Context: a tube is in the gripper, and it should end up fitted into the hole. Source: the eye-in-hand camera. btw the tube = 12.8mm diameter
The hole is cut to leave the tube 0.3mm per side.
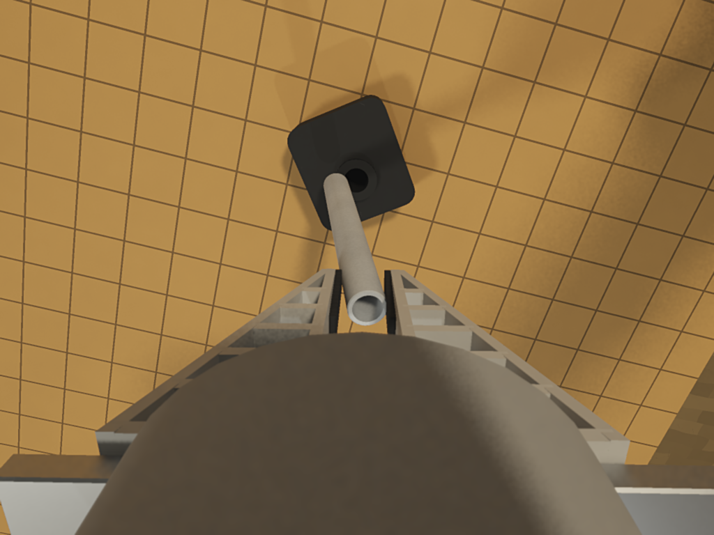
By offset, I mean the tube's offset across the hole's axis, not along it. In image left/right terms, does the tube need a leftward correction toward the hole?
No
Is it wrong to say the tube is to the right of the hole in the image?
Yes
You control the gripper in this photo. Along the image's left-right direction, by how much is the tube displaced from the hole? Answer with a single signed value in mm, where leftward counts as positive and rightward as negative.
+10.4 mm
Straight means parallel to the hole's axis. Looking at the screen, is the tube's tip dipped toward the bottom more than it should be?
No
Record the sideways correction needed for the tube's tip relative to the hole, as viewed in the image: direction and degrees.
Right, 7°
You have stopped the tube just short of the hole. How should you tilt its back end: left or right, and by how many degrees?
Left, 7°
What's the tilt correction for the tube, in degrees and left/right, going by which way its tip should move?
7° right
